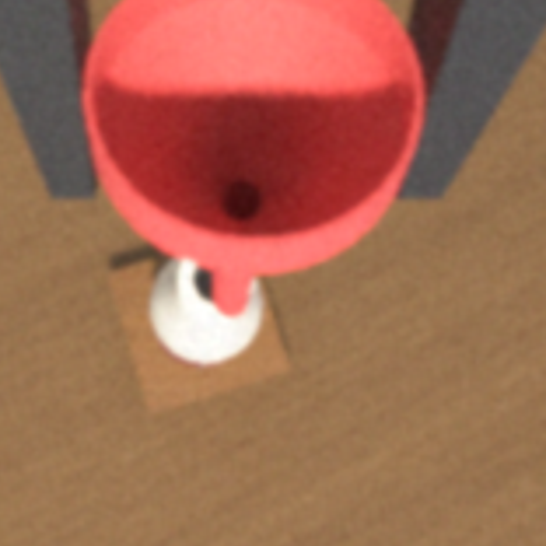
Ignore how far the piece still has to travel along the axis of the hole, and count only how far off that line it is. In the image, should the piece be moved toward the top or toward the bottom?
Top

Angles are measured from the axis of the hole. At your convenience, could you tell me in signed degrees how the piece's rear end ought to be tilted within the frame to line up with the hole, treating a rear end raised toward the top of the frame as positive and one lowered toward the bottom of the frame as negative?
-14.6°

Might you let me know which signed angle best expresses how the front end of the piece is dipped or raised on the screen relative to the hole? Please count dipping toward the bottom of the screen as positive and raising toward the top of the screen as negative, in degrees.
+14.6°

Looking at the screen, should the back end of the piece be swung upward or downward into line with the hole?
downward

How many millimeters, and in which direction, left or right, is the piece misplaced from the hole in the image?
2.5 mm, right
